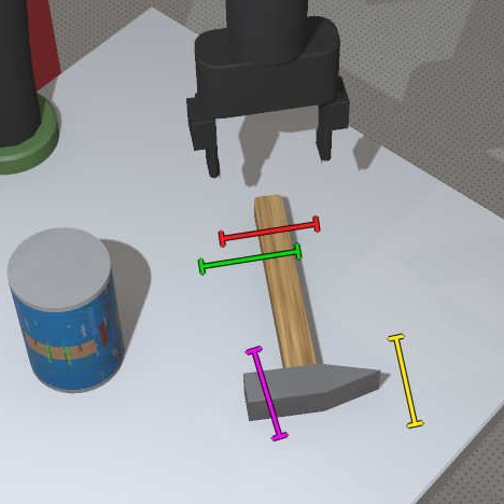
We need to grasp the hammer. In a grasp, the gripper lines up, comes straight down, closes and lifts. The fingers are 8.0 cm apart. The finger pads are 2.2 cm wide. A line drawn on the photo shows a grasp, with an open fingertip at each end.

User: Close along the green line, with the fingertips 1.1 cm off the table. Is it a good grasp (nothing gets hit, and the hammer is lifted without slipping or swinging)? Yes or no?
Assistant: No
